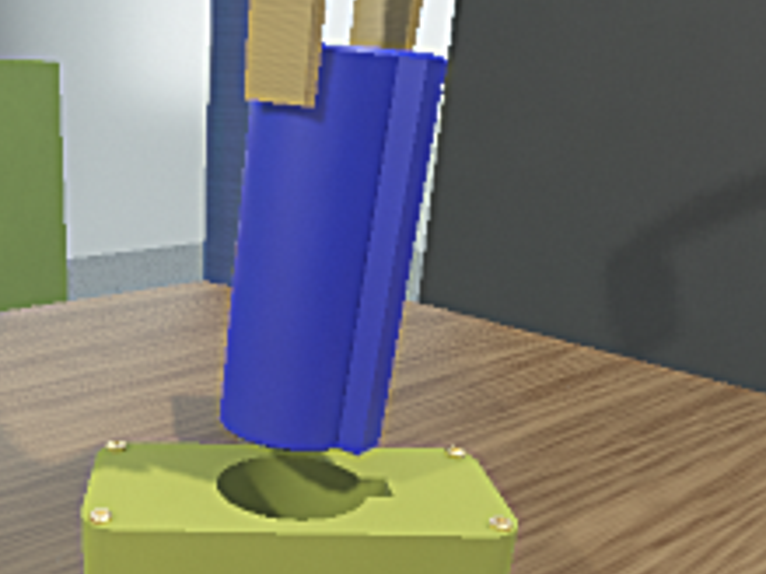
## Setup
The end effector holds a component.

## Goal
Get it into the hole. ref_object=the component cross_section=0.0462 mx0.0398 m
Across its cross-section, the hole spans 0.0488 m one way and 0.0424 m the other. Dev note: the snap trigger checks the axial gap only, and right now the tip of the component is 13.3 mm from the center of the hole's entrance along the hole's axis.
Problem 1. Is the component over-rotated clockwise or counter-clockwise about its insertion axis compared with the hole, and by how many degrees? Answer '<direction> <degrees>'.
clockwise 38

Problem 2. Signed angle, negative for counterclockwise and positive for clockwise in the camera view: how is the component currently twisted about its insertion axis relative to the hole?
38°

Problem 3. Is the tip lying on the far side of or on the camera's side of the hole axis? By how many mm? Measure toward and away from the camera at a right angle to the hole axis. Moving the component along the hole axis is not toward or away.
Unclear from this view: somewhere between 8.0 mm to the far side and 18.0 mm to the far side. I'd look again from closer, or from another side.
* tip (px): (288,426)
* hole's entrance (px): (291,485)
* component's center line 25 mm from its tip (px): (299,341)
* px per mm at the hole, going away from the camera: 1.5
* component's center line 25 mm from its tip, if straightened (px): (293,341)
